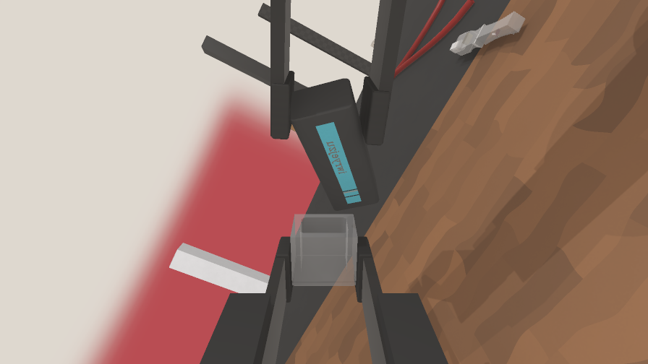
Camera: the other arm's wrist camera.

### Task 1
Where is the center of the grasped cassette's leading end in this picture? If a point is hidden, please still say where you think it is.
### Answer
(354, 193)

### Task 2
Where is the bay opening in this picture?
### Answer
(323, 224)

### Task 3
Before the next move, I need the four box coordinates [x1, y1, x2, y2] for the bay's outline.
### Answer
[299, 217, 348, 232]

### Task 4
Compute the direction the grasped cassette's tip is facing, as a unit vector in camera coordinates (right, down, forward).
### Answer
[0.27, 0.57, 0.78]

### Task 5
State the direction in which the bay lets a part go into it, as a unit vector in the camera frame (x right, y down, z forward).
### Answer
[0.00, 0.94, 0.35]

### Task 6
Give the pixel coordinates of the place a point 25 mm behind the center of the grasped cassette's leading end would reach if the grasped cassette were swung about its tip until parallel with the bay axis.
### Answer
(356, 145)

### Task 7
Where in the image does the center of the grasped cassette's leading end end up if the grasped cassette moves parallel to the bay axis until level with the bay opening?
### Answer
(353, 222)

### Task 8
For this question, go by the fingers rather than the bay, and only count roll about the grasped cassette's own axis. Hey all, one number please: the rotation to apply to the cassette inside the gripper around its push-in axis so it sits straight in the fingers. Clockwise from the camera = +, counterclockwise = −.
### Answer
4°

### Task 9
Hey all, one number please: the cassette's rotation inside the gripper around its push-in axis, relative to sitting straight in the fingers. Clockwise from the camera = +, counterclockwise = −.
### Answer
-4°

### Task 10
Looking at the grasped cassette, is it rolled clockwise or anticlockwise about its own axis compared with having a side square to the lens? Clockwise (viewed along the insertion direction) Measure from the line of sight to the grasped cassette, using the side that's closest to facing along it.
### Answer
Clockwise

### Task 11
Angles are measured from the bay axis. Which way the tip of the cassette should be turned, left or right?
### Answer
It should be turned to the left.

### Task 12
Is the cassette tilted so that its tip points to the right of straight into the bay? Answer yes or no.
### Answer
yes

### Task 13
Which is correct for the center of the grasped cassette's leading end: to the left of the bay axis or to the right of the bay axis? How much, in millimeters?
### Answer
Right, 15.3 mm

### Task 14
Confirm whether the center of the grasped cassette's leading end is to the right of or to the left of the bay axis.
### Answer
Right

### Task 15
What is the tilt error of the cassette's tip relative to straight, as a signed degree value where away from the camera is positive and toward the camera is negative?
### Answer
+34°
